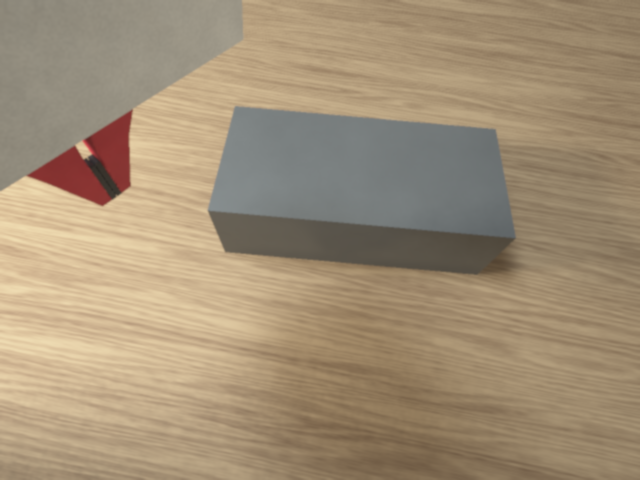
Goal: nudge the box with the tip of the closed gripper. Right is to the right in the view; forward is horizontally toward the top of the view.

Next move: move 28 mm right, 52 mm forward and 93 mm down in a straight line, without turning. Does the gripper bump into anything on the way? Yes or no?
Yes
